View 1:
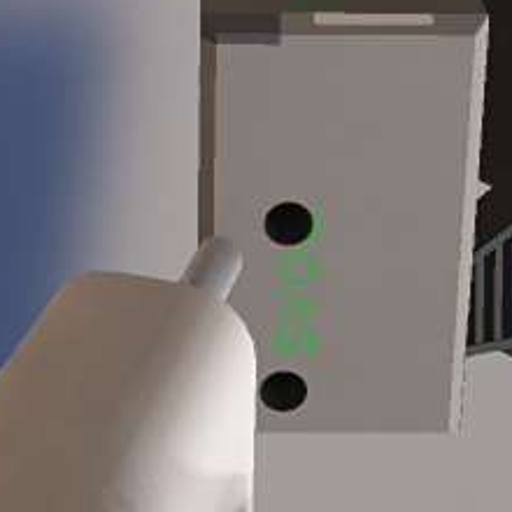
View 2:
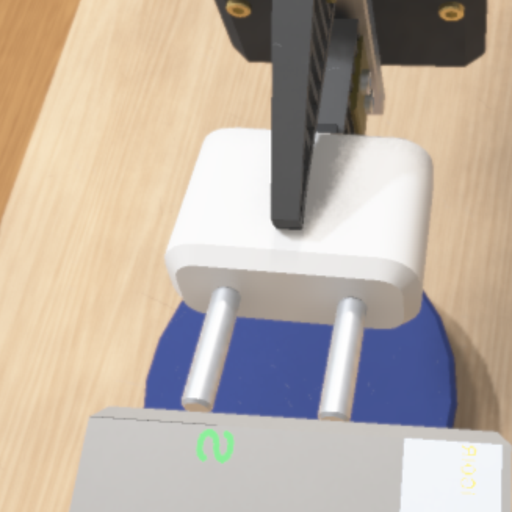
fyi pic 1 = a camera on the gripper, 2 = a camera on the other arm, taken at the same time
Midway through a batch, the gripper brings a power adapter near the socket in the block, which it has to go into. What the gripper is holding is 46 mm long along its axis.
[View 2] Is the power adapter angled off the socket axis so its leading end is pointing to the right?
No

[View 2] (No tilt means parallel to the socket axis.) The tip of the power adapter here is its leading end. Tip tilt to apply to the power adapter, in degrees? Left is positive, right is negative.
-5.1°

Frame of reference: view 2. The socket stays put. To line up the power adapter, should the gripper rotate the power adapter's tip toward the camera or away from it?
Rotate the tip 16.4° away from the camera.

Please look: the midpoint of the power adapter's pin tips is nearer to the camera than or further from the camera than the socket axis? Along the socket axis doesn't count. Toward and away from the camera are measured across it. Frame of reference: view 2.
Further

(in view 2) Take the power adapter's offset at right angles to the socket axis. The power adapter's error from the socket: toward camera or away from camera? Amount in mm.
Away from camera, 6.7 mm.

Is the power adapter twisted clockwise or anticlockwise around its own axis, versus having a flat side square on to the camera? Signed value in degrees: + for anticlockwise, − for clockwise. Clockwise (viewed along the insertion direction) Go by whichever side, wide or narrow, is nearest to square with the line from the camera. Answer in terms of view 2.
-13.2
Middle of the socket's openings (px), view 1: (285, 309)
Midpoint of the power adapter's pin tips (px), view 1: (219, 342)
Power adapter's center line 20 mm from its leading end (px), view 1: (151, 479)
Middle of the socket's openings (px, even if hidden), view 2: (260, 437)
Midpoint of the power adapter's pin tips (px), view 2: (264, 415)
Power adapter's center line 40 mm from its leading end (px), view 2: (314, 185)
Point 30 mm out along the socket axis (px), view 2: (288, 213)
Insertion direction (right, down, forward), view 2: [-0.07, 0.87, -0.48]
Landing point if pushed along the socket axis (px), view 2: (260, 443)
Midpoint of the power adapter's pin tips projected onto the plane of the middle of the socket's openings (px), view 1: (219, 319)

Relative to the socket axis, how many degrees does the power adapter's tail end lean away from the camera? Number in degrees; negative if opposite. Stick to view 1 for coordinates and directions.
-3.0
